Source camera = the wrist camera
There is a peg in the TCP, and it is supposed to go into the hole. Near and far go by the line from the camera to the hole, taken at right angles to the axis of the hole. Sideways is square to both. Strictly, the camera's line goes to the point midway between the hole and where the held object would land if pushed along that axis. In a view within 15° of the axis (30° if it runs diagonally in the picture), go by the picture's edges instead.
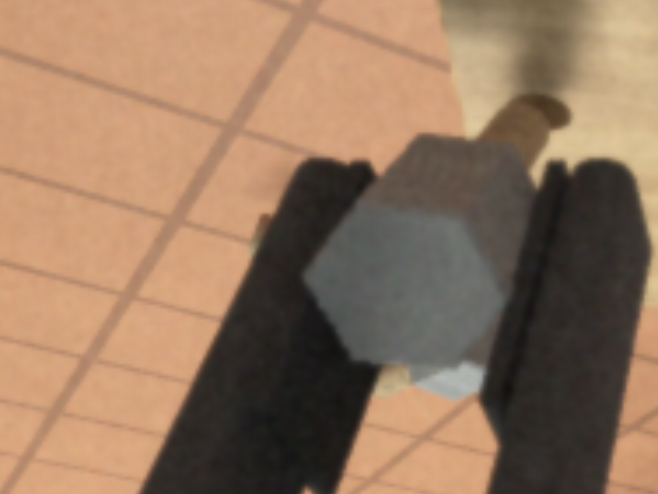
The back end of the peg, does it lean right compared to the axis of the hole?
No

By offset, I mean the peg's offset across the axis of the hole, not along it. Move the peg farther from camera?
Yes

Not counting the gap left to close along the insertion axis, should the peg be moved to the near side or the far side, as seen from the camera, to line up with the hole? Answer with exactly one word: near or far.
far

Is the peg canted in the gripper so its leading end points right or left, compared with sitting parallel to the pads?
Left

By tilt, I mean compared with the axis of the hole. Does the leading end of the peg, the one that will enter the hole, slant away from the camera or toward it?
away
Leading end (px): (520, 130)
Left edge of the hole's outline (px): (505, 105)
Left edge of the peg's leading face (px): (491, 122)
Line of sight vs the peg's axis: 27°
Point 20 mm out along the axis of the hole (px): (500, 267)
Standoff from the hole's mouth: 3.8 mm
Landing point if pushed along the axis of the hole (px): (527, 103)
